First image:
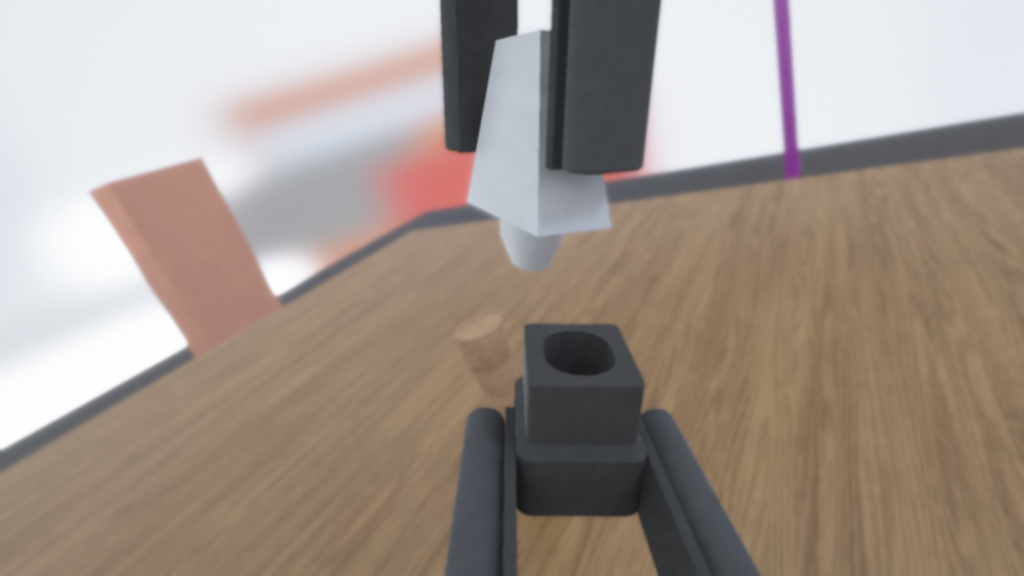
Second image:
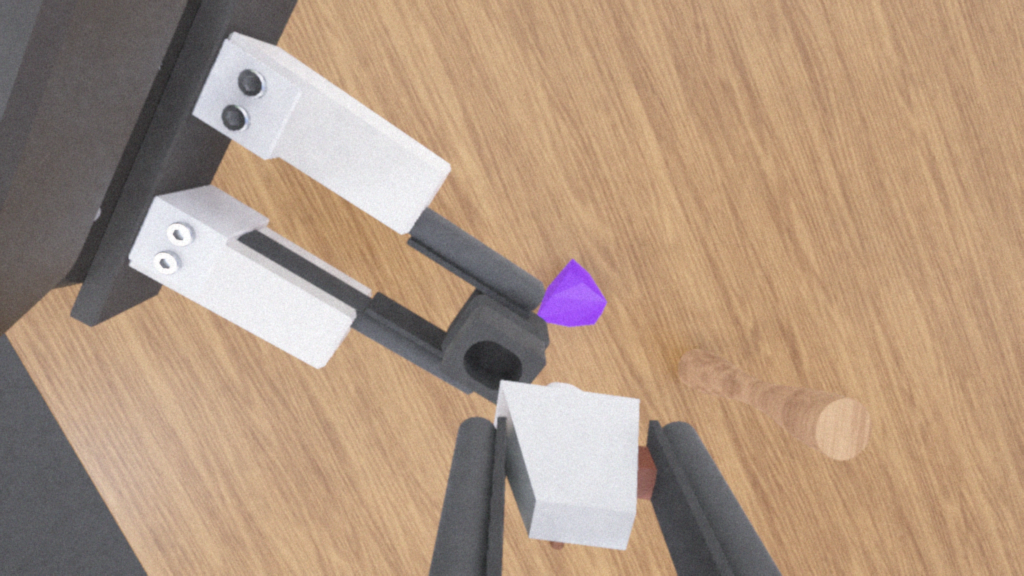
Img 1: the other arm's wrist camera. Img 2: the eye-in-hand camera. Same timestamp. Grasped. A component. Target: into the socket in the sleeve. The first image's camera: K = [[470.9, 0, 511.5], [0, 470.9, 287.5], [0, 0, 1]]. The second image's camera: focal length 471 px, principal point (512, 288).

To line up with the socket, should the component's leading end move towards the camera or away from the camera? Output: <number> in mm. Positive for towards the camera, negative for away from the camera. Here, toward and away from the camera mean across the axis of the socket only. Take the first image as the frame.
12.2
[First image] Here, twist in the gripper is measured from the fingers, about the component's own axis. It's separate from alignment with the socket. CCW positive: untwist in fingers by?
+7.4°
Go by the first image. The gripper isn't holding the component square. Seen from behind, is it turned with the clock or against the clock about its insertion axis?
It's turned with the clock.
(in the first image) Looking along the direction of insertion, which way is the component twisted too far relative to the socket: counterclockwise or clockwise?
counterclockwise
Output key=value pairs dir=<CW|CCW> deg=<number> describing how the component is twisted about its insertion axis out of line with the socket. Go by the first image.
dir=CCW deg=26.2
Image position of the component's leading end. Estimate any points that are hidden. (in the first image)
(530, 263)
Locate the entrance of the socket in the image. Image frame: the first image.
(577, 351)
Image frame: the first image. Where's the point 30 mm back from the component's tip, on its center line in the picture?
(535, 76)
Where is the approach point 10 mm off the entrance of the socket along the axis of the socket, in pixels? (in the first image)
(582, 292)
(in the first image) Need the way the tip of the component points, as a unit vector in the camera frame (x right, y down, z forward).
[-0.01, 0.93, 0.36]
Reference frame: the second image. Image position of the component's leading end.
(560, 394)
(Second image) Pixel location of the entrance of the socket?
(493, 365)
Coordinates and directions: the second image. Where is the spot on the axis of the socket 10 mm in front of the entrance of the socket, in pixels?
(490, 387)
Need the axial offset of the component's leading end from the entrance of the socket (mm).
10.1 mm
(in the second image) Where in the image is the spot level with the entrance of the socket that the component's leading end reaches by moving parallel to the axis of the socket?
(556, 371)
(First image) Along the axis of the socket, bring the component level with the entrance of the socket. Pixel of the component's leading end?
(528, 316)
